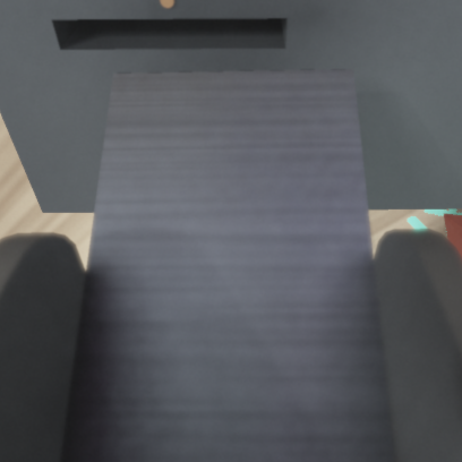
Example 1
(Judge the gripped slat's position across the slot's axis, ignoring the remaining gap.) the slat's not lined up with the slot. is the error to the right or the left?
to the right

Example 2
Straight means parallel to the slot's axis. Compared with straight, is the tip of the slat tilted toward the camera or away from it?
The tip is tilted 26° toward the camera.

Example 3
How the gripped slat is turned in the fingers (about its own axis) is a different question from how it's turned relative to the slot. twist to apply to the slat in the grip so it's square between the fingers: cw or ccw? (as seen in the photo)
cw

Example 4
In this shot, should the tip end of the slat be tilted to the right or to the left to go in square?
It should be tilted to the right.

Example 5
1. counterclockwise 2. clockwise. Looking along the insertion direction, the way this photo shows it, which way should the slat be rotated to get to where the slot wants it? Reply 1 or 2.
2

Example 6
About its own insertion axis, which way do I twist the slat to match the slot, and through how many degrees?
Clockwise, through 2 degrees.
